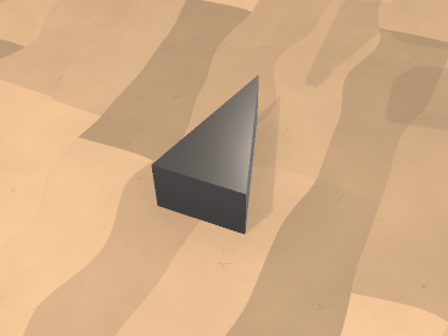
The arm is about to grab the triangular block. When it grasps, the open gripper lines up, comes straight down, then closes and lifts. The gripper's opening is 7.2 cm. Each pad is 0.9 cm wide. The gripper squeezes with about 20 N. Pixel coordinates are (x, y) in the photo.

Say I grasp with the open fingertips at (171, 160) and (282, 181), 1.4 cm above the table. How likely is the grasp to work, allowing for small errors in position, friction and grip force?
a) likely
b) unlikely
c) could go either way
a
